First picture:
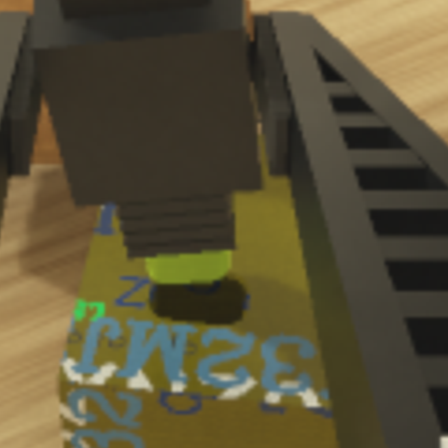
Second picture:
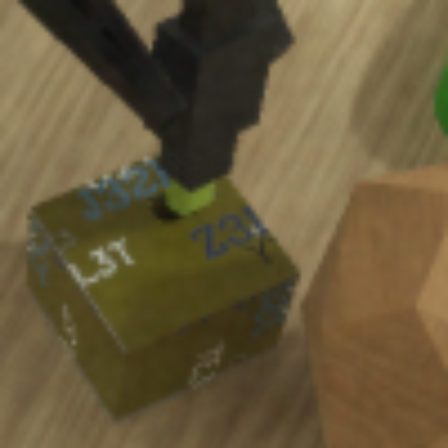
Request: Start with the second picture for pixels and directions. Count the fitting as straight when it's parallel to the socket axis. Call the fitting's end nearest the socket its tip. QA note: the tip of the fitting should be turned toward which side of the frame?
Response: Left
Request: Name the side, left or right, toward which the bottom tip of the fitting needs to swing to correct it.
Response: left
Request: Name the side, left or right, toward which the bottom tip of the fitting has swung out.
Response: right
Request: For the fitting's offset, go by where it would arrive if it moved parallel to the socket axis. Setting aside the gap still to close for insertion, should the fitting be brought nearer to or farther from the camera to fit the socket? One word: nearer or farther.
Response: farther
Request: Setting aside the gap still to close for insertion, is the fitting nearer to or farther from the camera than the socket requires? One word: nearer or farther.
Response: nearer
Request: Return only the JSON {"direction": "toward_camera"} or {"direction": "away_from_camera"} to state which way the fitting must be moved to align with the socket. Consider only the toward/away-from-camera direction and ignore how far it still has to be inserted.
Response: {"direction": "away_from_camera"}
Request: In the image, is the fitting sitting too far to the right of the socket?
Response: Yes
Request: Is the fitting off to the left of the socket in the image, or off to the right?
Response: It's off to the right.
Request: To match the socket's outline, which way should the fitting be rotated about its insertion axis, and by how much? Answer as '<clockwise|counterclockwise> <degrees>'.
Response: clockwise 8.4
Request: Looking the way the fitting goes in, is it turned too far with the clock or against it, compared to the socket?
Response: Against it
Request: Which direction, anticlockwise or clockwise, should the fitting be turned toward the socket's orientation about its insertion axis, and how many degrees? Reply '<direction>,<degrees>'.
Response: clockwise,8.4
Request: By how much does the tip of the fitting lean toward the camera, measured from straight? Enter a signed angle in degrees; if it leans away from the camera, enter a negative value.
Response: 10.0°
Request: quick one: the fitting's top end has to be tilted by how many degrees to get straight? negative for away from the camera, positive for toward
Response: +10.0°
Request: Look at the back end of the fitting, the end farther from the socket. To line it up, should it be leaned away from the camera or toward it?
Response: Toward it
